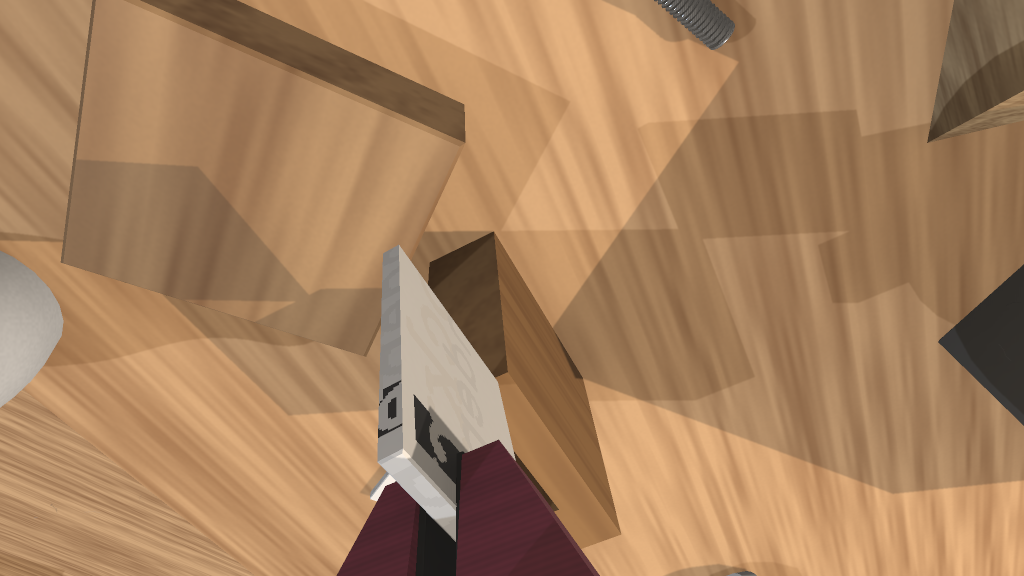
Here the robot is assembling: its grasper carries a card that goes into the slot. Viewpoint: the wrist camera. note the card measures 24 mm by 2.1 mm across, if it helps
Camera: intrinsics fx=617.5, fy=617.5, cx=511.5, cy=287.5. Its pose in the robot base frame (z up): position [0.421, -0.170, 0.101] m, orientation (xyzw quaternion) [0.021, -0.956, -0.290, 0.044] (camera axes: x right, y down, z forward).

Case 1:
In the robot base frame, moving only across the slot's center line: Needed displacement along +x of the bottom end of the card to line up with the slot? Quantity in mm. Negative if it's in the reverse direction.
-11.1
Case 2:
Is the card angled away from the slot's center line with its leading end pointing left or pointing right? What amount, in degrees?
left, 5°
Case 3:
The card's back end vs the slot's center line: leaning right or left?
right
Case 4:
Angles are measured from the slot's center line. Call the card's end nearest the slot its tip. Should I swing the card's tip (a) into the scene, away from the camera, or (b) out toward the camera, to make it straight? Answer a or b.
b
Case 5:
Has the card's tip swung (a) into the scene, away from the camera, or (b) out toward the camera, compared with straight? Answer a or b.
a
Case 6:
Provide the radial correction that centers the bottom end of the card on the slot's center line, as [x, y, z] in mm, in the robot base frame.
[-11.1, 27.6, 0.0]
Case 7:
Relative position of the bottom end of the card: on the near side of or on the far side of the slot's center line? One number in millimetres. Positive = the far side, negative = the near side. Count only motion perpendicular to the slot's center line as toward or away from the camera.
-28.4
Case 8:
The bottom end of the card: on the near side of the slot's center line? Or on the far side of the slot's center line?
near side
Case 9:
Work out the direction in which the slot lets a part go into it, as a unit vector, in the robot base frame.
[0.00, 0.00, -1.00]
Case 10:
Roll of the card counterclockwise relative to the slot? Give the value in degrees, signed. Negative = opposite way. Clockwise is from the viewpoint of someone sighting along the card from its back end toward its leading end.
0
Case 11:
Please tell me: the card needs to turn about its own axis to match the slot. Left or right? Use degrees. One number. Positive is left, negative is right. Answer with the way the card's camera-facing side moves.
0
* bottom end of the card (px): [444, 321]
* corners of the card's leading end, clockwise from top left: [383, 252], [398, 243], [497, 381], [483, 388]
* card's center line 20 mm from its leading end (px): [460, 437]
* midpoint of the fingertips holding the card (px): [464, 483]
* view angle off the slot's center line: 50°
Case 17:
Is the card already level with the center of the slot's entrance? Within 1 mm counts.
yes
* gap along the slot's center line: 0.3 mm
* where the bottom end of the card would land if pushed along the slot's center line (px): [444, 320]
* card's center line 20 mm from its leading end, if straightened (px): [441, 446]
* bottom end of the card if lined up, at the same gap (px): [518, 470]
